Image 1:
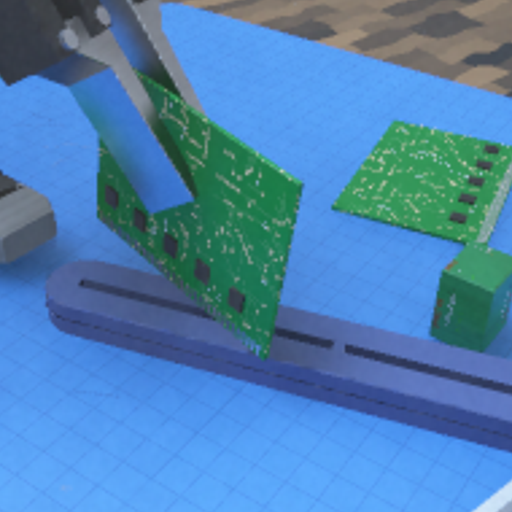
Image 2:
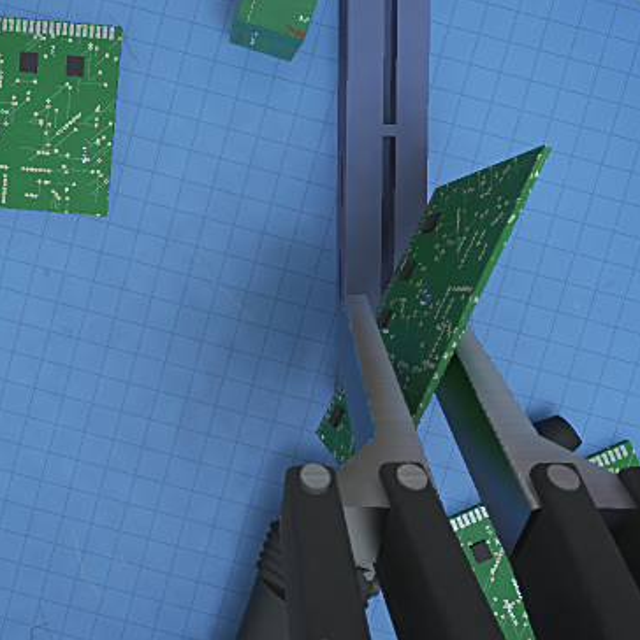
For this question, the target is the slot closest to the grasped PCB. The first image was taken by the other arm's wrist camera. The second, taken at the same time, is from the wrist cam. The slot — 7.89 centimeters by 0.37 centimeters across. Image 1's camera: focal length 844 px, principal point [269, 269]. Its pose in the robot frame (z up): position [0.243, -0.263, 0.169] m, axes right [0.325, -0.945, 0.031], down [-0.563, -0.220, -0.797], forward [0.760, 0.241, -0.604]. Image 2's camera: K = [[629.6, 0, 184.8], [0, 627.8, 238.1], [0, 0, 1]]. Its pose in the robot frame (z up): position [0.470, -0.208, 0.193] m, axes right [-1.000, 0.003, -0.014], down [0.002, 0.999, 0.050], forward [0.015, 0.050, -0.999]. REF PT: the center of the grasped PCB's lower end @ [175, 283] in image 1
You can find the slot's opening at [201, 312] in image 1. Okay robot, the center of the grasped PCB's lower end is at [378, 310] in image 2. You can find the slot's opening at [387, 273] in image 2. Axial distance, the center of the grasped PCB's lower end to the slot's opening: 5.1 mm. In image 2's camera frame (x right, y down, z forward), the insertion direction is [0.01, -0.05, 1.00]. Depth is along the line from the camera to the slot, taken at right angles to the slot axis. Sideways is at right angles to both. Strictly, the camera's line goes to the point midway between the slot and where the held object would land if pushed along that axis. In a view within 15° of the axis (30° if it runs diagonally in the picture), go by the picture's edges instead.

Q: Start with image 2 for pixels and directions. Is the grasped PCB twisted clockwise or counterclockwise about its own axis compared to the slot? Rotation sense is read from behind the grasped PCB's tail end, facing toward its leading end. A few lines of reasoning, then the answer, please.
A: Across its leading end, its midline runs from [320, 428] to [435, 194]
Matched to the slot, that would run from [381, 443] to [375, 180]
So it's rolled about 27° clockwise
=> Clockwise
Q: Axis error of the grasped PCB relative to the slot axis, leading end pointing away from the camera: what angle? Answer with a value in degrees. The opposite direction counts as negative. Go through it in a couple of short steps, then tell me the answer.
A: If it were straight, the grasped PCB would be seen about 19° from end-on
It's seen about 16° from end-on
Its tail end leans 19 - 16 = 3° toward the camera, so its leading end points away from the camera
=> 3
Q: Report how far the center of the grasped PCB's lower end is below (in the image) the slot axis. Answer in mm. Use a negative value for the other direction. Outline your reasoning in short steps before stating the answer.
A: Leading end at [378, 310], slot at [387, 273]
Gap along the axis ≈ 5.1 mm
Pushed straight in, it lands at [373, 307]
Its miss has a component of 36.6 px down in the image
Scale that way ≈ 3.47 px/mm
Offset = 36.6 / 3.47 = 10.5 mm
=> 10.5
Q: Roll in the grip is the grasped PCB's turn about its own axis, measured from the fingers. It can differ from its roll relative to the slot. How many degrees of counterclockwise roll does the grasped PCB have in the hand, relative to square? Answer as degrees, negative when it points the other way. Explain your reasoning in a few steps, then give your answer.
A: Across its leading end, its midline runs from [320, 428] to [435, 194]
Square in the fingers, that would run from [381, 443] to [375, 180]
So it's rolled about 27° clockwise
=> -27
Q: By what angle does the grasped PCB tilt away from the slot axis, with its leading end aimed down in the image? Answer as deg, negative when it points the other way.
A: 6
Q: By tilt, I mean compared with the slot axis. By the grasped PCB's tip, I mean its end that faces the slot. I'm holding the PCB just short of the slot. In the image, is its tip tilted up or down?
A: Down
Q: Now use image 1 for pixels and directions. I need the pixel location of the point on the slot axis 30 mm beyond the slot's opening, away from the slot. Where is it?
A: [199, 226]
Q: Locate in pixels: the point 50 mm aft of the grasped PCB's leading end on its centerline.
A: [190, 133]
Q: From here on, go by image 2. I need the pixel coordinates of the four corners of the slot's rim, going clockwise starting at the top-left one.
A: [382, 135], [395, 135], [392, 408], [379, 408]
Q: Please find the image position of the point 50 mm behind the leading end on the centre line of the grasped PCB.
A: [448, 321]
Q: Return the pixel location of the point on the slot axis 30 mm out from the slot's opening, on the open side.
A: [425, 286]
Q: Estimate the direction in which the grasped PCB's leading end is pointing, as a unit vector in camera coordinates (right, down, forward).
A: [0.02, 0.07, 1.00]
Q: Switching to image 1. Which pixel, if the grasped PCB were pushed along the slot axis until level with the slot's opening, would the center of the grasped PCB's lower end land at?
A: [176, 296]
